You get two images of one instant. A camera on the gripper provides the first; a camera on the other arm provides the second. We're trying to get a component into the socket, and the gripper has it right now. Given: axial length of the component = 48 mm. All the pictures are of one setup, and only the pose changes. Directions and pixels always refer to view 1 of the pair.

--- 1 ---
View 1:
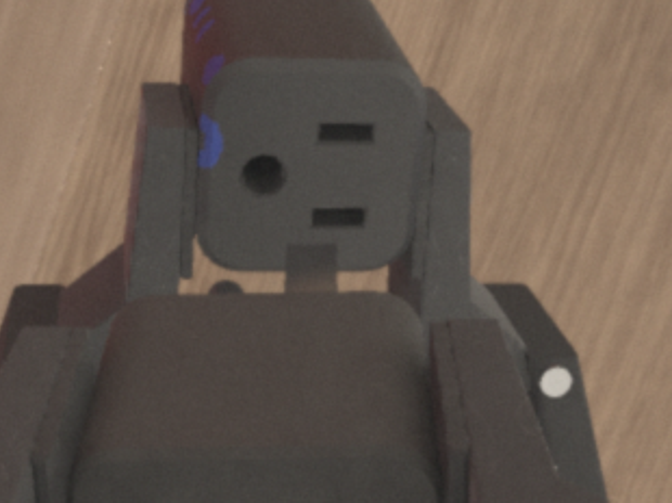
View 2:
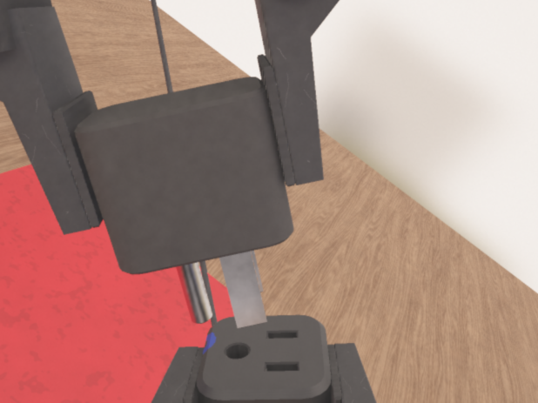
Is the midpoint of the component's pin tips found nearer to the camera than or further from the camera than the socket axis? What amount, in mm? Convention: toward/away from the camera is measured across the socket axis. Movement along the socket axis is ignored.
6 mm further
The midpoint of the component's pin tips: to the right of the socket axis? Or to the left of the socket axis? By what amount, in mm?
8 mm left
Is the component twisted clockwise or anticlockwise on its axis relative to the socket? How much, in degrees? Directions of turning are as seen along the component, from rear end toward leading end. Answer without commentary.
6 degrees anticlockwise
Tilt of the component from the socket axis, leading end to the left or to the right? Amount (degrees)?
8 degrees right
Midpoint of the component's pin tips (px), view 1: (272, 293)
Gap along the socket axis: 16 mm

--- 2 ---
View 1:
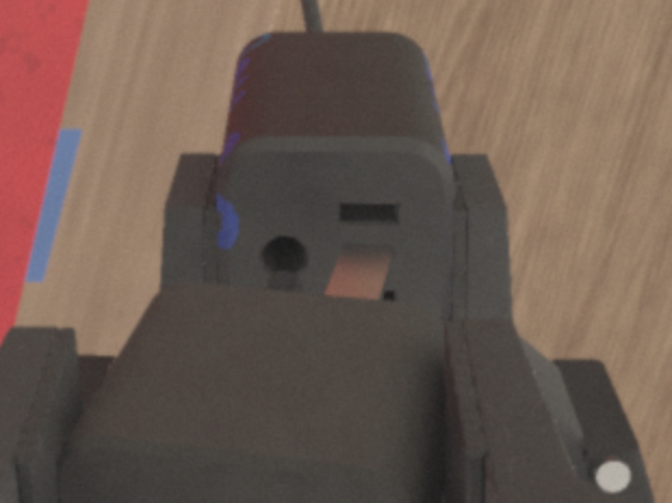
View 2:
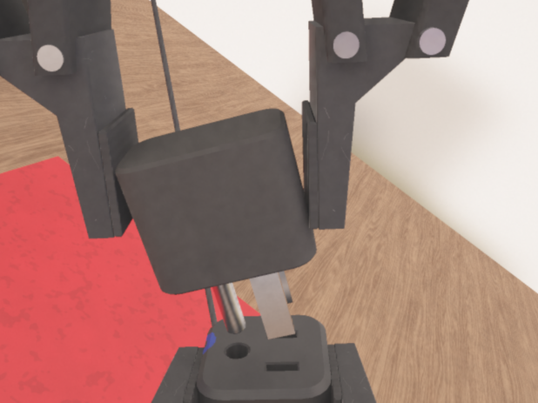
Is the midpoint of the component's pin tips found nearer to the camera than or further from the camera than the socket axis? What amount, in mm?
0 mm
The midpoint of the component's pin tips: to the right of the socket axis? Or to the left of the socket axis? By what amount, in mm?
0 mm
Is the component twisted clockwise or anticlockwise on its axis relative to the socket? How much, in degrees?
2 degrees anticlockwise
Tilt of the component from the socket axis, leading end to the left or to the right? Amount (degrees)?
12 degrees right
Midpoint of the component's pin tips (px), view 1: (331, 289)
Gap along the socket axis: 8 mm

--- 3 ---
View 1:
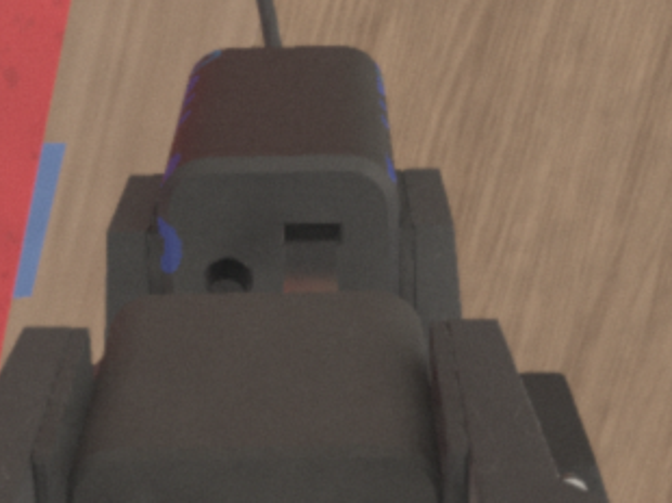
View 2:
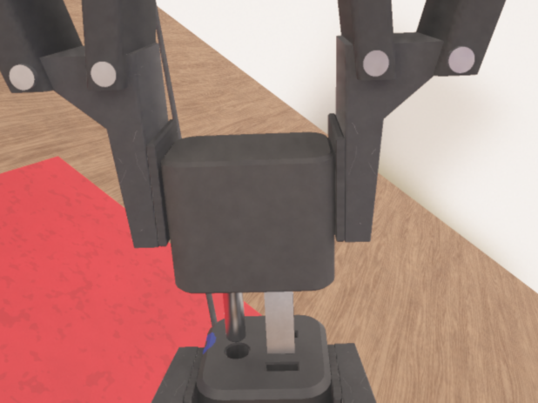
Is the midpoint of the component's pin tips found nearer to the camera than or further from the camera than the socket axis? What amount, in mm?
0 mm
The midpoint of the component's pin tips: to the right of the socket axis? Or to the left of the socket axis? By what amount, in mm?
0 mm
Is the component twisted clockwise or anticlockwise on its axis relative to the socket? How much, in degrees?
0 degrees
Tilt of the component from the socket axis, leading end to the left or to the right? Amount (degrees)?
0 degrees
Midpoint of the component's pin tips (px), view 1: (272, 293)
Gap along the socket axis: 4 mm
